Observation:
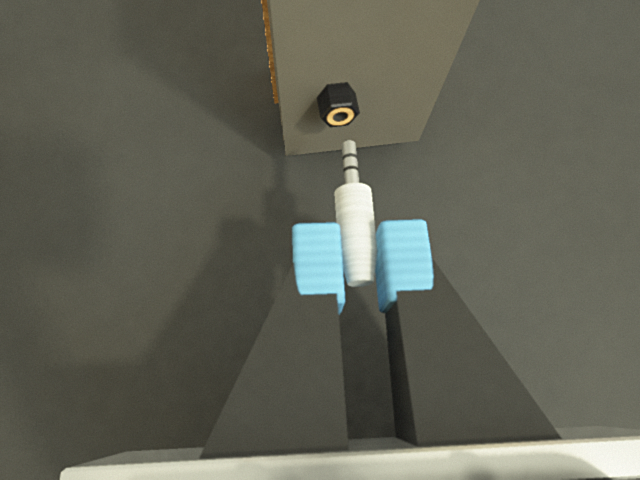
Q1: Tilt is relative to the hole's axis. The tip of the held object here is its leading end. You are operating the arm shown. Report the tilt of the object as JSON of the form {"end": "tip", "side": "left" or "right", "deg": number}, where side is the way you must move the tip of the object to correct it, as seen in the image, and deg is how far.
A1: {"end": "tip", "side": "left", "deg": 5}

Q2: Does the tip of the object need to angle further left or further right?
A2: Further left

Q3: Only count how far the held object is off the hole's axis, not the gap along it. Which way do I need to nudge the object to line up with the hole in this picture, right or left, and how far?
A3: Left, 0.7 mm

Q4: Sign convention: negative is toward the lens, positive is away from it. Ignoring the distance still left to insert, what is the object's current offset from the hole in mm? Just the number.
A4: 2.0

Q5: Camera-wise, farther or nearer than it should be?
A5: Farther

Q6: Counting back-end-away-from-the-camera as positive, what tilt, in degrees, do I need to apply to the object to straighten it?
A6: 2 degrees

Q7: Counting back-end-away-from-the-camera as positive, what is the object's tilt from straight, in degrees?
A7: -2 degrees
